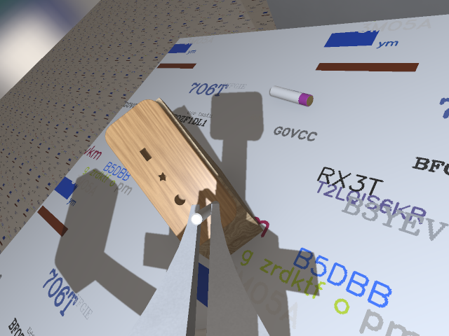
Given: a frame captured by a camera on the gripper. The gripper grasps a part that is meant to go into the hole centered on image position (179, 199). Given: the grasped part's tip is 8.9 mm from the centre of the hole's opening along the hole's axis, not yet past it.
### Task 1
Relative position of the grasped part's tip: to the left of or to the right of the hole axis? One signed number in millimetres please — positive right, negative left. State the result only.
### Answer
22.1
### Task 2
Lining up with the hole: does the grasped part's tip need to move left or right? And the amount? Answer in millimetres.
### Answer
22.1 mm left
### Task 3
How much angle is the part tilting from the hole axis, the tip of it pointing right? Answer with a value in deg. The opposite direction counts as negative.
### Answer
4.8
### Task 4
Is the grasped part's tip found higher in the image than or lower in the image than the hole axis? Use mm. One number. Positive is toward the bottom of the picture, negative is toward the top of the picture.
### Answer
2.0
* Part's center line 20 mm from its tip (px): (209, 209)
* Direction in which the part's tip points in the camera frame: [0.13, 0.01, 0.99]
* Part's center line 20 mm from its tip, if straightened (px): (212, 209)
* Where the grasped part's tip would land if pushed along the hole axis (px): (216, 203)
